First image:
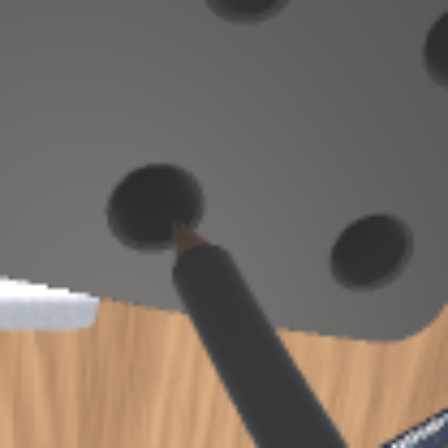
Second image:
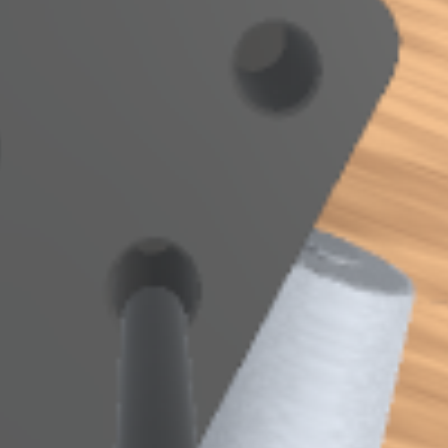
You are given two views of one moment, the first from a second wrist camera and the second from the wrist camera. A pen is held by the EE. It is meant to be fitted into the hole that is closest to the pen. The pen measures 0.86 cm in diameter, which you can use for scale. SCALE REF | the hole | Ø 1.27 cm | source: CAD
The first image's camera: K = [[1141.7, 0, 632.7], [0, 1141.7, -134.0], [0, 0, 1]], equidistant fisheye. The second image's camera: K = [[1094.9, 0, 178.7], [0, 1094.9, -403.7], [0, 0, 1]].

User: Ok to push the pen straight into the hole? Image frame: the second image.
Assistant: No. Shift the pen 1.9 mm further from the camera. Then slide it straight in.
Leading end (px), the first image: (178, 223)
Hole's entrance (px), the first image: (156, 208)
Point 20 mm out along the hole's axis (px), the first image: (195, 288)
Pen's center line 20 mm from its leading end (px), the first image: (221, 306)
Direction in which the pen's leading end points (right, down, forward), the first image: [-0.58, -0.25, 0.78]
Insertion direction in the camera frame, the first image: [-0.58, -0.25, 0.78]
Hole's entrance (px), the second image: (153, 291)
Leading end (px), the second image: (152, 288)
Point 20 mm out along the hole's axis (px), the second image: (154, 345)
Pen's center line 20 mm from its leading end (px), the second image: (154, 344)
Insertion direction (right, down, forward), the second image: [-0.03, 0.26, 0.97]
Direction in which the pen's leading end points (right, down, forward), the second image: [-0.03, 0.26, 0.97]
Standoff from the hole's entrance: 5.1 mm
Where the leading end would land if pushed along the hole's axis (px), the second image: (152, 276)
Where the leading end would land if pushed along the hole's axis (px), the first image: (168, 204)
